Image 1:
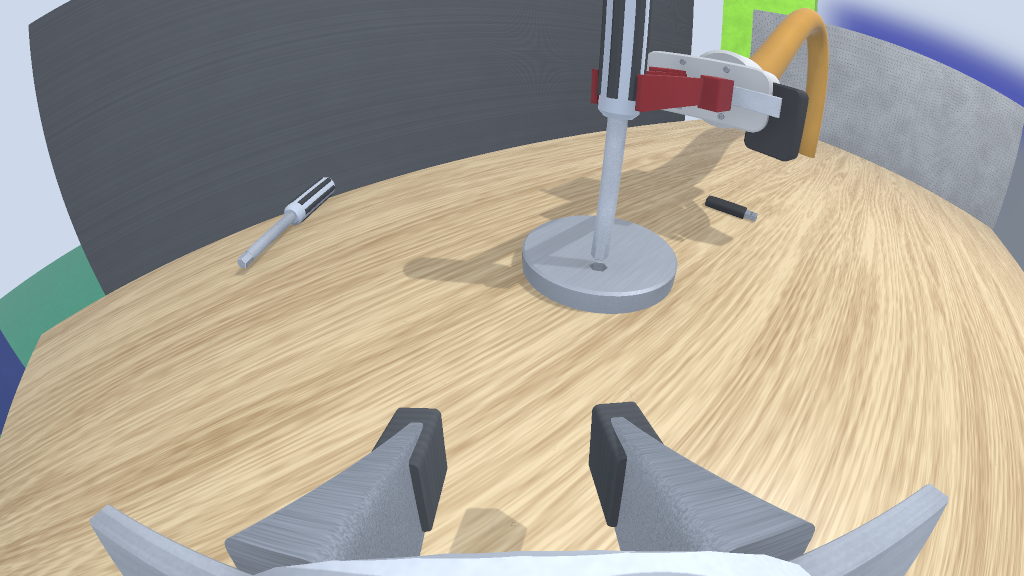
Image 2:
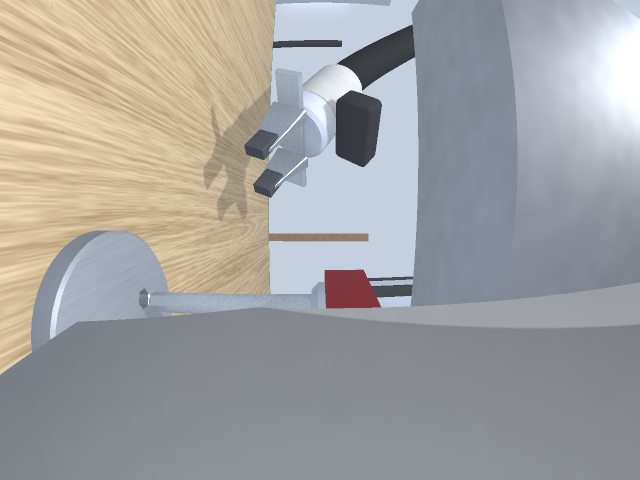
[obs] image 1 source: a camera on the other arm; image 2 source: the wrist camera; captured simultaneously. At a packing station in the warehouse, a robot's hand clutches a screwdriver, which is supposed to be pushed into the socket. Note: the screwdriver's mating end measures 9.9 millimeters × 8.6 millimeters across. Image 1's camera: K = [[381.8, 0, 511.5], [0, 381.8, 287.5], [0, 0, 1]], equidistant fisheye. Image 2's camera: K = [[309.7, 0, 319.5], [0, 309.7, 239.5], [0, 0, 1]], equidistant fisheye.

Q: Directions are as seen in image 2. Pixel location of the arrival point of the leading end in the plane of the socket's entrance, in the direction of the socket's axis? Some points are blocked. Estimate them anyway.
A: [143, 300]
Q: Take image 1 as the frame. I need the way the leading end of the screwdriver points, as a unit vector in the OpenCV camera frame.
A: [-0.02, 0.81, 0.58]
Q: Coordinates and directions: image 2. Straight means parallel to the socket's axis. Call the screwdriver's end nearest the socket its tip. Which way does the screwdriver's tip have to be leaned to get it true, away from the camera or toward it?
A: Toward
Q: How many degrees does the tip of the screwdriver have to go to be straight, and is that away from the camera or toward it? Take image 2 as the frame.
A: 2°, toward the camera
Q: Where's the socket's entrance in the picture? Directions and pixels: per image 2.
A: [144, 298]
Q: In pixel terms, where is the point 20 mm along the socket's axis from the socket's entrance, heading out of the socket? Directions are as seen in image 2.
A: [178, 301]
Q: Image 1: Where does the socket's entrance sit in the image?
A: [598, 266]
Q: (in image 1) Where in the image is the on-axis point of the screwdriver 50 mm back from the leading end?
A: [611, 172]
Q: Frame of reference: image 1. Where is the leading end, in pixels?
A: [599, 256]
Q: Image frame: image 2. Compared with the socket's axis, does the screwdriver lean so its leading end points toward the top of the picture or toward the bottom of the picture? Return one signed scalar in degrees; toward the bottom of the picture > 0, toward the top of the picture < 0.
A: +1
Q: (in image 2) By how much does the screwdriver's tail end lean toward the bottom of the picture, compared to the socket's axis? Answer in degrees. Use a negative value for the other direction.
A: -1
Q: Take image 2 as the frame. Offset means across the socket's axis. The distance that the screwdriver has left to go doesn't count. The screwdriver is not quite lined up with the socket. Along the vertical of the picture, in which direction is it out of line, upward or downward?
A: Downward
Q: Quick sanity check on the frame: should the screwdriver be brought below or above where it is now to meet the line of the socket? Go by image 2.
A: Above
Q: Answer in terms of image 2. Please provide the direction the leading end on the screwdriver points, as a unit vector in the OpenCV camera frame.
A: [-1.00, 0.02, 0.03]
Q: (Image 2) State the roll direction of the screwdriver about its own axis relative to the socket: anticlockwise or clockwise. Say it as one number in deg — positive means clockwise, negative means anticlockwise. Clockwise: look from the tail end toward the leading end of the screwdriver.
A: +2
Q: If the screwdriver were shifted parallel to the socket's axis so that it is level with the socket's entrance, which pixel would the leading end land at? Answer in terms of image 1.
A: [598, 265]
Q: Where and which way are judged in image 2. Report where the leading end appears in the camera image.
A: [153, 301]
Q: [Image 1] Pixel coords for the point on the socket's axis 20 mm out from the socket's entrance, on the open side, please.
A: [602, 235]
